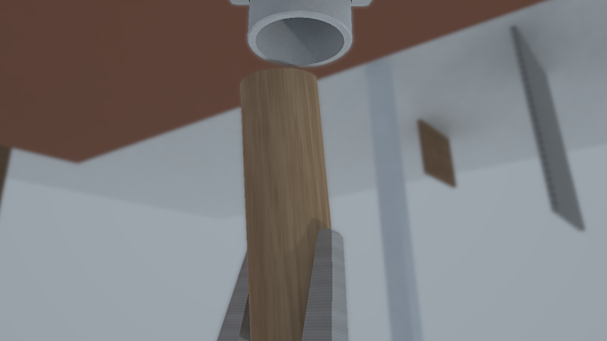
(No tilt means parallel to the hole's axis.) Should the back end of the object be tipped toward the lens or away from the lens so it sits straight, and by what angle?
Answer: Toward the lens, 4°

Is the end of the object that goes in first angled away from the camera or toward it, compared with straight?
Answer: toward

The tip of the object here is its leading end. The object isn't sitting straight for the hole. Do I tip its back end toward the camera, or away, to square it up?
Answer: Toward

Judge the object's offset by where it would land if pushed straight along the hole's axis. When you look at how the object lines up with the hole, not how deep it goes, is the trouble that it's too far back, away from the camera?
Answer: Yes

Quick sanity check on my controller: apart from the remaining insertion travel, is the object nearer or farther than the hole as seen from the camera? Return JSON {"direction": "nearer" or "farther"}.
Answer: {"direction": "farther"}

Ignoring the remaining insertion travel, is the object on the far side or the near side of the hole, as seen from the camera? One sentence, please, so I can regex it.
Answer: It is on the far side.

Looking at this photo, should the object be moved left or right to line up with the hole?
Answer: It should be moved right.

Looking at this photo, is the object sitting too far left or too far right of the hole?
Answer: It's sitting too far left.

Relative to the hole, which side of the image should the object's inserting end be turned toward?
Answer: Right

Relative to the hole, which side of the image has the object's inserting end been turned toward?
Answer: Left

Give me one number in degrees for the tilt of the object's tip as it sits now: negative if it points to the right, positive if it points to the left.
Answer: +5°
